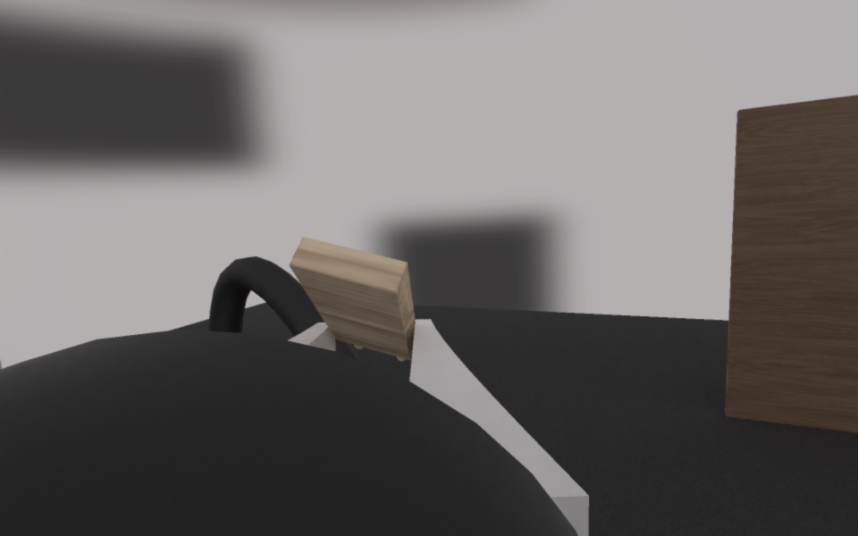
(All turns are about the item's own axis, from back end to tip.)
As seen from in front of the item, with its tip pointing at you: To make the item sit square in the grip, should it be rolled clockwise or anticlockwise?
Clockwise

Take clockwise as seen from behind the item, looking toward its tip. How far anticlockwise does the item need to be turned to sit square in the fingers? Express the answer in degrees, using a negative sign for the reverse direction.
+18
